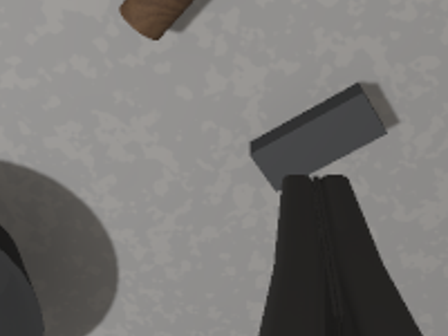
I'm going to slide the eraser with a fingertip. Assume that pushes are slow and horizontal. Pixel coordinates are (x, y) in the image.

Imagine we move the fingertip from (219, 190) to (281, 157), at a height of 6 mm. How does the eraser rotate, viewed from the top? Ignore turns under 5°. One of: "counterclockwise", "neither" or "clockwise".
neither
